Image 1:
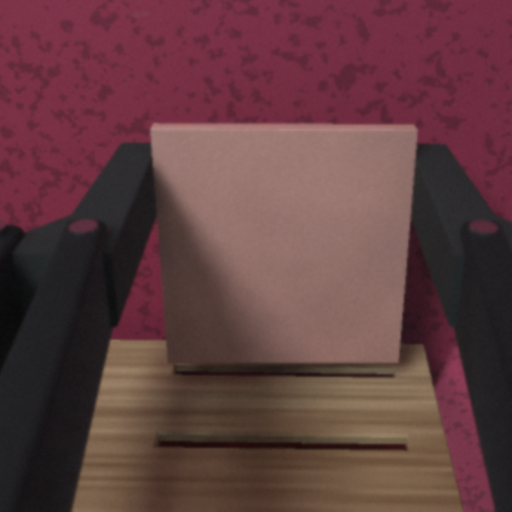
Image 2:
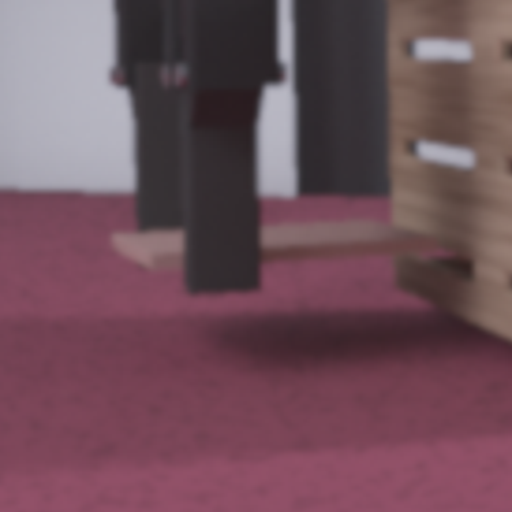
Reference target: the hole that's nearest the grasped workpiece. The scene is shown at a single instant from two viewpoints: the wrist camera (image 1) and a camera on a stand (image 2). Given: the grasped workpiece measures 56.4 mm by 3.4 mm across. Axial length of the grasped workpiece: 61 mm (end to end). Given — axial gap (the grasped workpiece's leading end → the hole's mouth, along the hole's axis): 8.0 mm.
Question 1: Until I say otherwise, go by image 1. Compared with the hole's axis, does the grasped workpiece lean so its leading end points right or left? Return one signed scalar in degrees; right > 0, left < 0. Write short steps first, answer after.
Leading end at [283, 359]
50 mm back along its center line: [284, 175]
If it were straight, that would be at [284, 175]
The difference has a component of 0.0 px right
At about 4.56 px/mm, that's 0.0 / 4.56 = 0.0 mm
Its tail end leans asin(0.0 / 50) = 0° that way
Answer: 0
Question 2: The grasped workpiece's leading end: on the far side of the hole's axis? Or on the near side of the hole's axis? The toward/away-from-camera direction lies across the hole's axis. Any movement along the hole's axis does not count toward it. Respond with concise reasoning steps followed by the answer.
Image 1: leading end at [283, 359], hole at [284, 369]
Image 2: leading end at [402, 235], hole at [436, 257]
Let g be the gap along the axis, d the offset away from image 1's camera, and s the offset to the right in image 1
s ≈ -0.4 mm
In image 1 it looks 2.5 mm out along the axis: 0.77 g + 0.64 d = 2.5
In image 2 it looks -5.6 mm across the axis (down is positive): 0.99 d - 0.1 s = -5.6
Solving: g = 8.0 mm, d = -5.7 mm
Answer: near side
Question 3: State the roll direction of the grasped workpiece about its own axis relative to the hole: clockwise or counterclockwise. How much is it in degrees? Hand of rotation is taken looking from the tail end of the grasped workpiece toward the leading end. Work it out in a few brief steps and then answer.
Across its leading end, its midline runs from [168, 359] to [397, 359]
Matched to the hole, that would run from [169, 357] to [397, 360]
So it's rolled about 1° counterclockwise
Answer: counterclockwise, 1 degree
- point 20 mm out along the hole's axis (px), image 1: [285, 304]
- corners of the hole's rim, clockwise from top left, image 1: [176, 363], [394, 366], [395, 376], [173, 373]
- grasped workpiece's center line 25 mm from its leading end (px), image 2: [295, 241]
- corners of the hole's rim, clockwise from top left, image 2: [402, 237], [473, 262], [473, 280], [402, 253]
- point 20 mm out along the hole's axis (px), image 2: [351, 263]
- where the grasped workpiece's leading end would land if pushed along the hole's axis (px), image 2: [435, 233]
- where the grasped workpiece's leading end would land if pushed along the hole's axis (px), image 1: [283, 384]
